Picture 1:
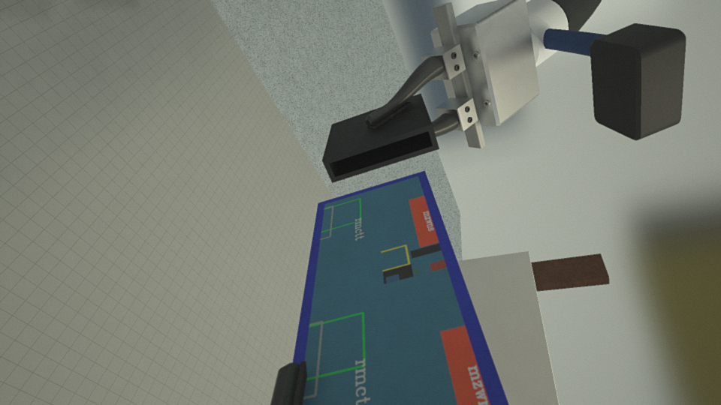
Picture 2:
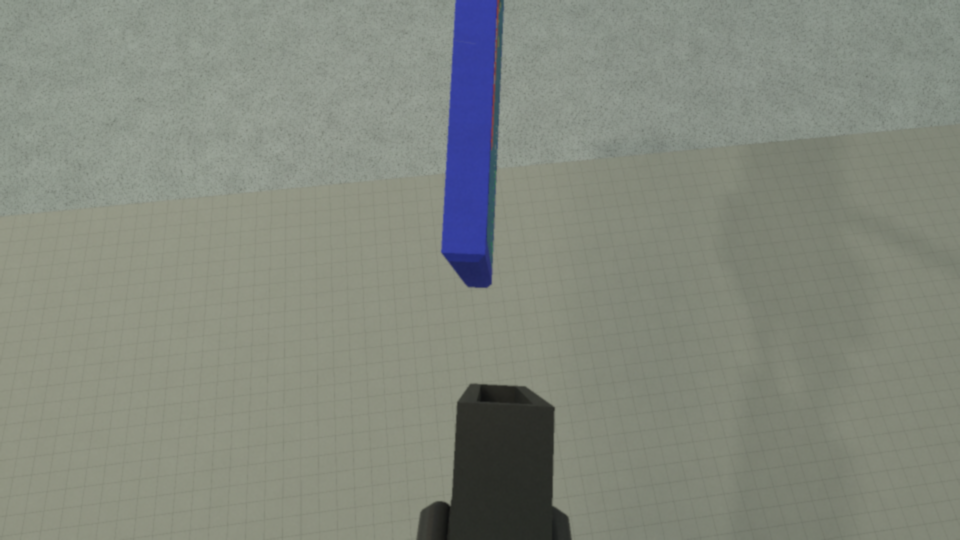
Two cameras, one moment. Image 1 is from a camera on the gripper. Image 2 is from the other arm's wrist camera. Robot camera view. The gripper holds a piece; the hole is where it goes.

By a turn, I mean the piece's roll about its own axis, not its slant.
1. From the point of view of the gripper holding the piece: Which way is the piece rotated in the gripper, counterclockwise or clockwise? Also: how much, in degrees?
counterclockwise, 19.1°
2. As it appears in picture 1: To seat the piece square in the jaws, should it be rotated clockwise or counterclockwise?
clockwise
